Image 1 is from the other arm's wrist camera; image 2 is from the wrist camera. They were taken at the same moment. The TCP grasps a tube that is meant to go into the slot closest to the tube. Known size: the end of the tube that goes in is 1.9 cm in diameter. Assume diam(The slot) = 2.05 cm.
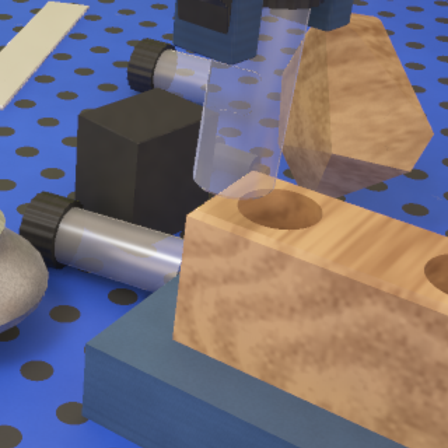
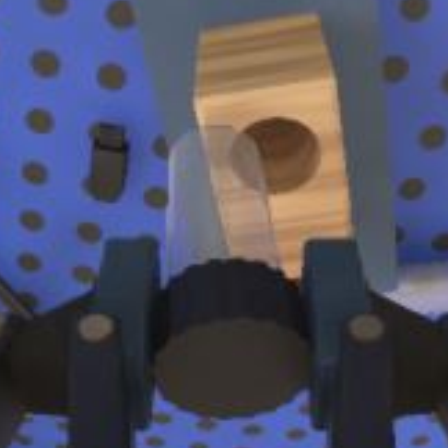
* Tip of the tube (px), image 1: [233, 184]
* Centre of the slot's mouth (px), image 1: [279, 208]
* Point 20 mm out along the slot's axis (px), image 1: [293, 132]
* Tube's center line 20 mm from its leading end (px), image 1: [247, 101]
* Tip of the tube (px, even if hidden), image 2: [214, 161]
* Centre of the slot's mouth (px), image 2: [275, 157]
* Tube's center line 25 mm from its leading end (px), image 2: [221, 239]
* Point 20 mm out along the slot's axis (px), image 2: [281, 213]
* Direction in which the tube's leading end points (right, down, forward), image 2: [-0.07, -0.40, 0.91]
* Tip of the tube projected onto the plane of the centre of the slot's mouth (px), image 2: [215, 138]
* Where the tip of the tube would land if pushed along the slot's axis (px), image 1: [228, 217]
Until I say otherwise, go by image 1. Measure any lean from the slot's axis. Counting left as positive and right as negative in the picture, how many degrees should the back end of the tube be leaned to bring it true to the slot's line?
2°
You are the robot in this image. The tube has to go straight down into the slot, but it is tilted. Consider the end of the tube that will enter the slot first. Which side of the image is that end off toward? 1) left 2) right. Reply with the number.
1
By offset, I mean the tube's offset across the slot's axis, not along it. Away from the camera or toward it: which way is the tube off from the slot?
toward
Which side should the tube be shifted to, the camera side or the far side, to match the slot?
The far side, 8.0 mm.
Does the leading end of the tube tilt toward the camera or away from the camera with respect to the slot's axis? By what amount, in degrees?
Toward, 4 degrees
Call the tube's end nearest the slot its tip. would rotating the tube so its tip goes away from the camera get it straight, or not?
yes
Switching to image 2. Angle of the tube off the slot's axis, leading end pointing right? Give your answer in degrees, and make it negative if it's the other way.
-4
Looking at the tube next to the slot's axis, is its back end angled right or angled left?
Right
